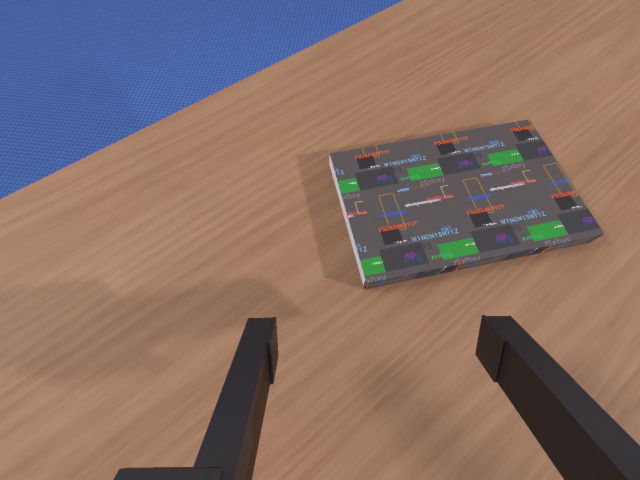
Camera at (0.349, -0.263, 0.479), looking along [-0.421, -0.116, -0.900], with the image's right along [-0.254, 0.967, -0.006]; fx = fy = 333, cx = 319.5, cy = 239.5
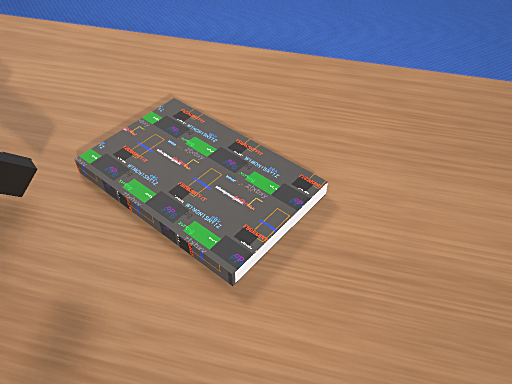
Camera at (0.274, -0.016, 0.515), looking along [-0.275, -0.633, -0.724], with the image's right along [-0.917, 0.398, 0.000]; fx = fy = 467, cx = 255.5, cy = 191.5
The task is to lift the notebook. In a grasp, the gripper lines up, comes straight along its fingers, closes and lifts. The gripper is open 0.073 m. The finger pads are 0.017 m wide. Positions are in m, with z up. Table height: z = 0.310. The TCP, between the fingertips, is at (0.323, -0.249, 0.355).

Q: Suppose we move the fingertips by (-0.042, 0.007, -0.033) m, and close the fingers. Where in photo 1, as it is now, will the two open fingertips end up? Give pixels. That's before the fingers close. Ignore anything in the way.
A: (325, 268) and (470, 267)

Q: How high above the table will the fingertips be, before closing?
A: 0.012 m

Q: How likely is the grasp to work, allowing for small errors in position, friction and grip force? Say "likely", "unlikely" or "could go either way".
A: unlikely

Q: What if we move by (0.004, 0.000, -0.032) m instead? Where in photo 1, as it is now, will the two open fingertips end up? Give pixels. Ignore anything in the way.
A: (283, 358) and (447, 356)

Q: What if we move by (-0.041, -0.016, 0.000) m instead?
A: (270, 230) and (444, 229)
